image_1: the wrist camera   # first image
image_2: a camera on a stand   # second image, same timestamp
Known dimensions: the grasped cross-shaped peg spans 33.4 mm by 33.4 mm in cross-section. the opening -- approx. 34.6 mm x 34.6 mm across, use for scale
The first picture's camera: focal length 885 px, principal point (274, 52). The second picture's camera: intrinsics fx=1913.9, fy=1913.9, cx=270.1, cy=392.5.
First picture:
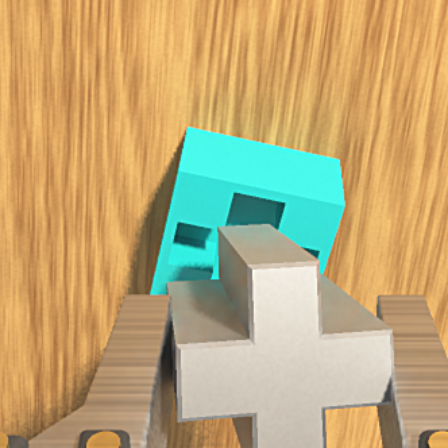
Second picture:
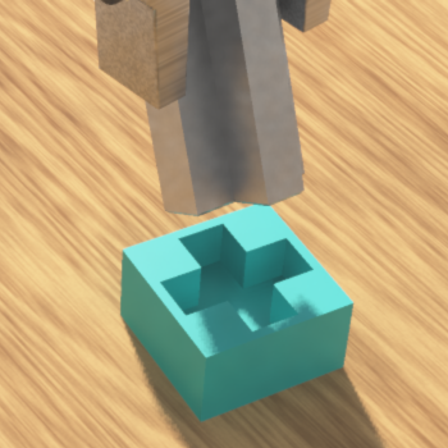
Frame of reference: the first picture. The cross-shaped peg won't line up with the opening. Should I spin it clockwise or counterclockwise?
Spin it 13.6° clockwise.

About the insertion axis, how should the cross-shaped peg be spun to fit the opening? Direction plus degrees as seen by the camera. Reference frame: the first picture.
CW 13.6°

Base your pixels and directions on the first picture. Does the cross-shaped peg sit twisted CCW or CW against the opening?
It sits twisted 13.6° CCW.

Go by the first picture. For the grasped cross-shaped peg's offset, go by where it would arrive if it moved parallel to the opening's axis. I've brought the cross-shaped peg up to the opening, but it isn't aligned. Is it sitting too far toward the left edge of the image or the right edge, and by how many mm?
The right edge, 1.1 mm

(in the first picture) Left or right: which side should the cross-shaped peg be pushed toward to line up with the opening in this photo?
left

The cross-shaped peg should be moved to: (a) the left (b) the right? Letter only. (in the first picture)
a

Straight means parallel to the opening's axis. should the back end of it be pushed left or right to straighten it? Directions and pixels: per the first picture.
left

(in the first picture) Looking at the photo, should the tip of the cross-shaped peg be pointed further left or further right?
It should be pointed further right.

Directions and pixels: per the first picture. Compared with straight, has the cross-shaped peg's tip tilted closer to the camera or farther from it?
Farther from the camera.

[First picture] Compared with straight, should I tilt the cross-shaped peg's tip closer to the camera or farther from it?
Closer to the camera.

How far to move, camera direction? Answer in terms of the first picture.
4.0 mm away from the camera.

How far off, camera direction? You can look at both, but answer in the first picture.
4.0 mm too close to the camera.
